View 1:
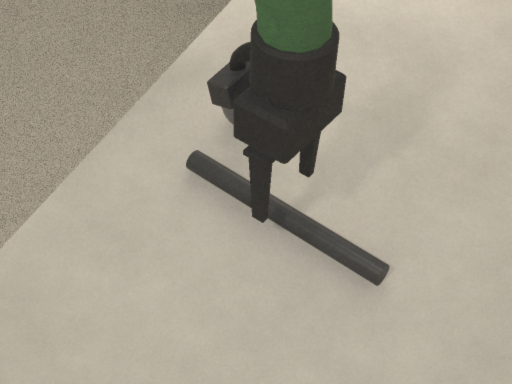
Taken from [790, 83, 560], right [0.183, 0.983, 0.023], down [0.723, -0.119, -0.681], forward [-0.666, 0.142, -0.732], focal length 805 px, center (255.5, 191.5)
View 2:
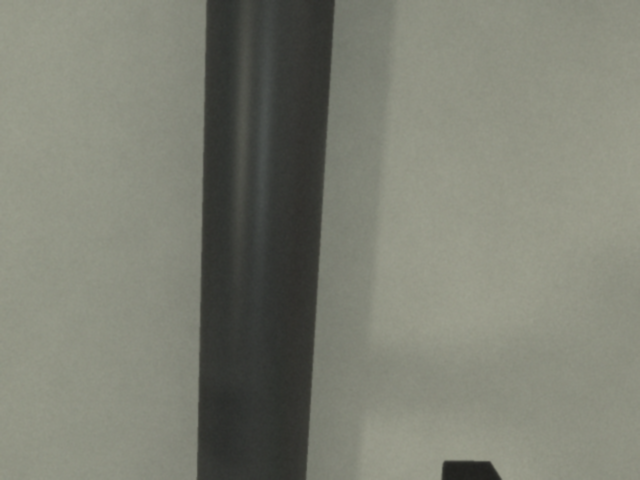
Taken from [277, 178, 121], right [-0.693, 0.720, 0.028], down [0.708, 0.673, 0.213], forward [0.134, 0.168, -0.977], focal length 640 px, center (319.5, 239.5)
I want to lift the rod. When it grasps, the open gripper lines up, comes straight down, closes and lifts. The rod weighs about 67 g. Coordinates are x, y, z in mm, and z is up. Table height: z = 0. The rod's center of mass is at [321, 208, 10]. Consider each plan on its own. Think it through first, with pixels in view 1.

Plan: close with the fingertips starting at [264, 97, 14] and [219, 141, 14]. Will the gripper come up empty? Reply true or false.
Open fingertips: [153, 180] and [194, 142]
Their height above the table: 14 mm
Way in: clear.
Between the pads: nothing. They close 4 mm to the side of it.
Answer: true

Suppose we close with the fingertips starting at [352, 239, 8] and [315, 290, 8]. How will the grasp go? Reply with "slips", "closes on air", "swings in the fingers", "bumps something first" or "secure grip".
Open fingertips: [323, 237] and [367, 200]
Their height above the table: 8 mm
Way in: a finger hits the rod at [318, 228].
Answer: bumps something first

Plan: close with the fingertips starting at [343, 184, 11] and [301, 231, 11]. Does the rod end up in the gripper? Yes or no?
Open fingertips: [261, 235] and [302, 194]
Their height above the table: 11 mm
Way in: clear.
The fingers overlap it by 10 mm from their tips.
Width at the pads: 20 mm
Once gripped, the pads press on it about 5° from head-on.
Weight: about 67 g
Center of mass: [282, 213], 2 mm horizontally from the middle of where it's gripped
The pads can hold that.
Answer: Yes
